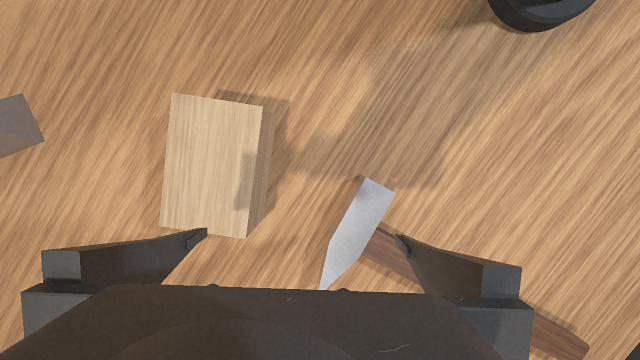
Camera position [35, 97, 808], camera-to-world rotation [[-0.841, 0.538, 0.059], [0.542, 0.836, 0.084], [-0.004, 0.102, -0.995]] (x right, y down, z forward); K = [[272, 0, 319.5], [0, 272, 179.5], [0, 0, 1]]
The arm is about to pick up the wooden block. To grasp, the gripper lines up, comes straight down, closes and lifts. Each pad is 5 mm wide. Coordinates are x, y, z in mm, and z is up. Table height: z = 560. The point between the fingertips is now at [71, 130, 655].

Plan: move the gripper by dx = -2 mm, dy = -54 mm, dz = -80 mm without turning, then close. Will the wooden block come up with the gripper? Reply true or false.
false

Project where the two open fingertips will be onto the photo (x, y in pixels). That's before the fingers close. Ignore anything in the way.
[212, 151] and [338, 155]

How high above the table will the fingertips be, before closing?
15 mm

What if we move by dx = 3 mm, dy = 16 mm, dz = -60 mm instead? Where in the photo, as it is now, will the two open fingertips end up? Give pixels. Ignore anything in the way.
[247, 227] and [381, 232]

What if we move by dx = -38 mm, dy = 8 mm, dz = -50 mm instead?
[281, 194] and [425, 199]
